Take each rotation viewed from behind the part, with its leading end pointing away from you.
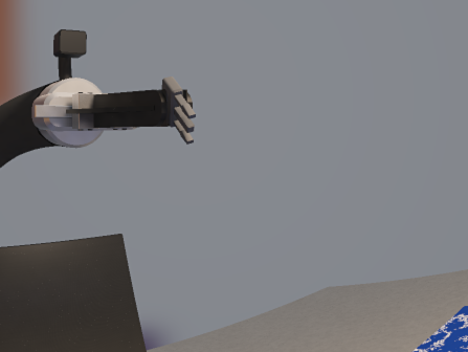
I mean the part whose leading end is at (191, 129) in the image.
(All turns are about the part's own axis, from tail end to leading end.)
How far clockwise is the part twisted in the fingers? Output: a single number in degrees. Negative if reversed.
+18
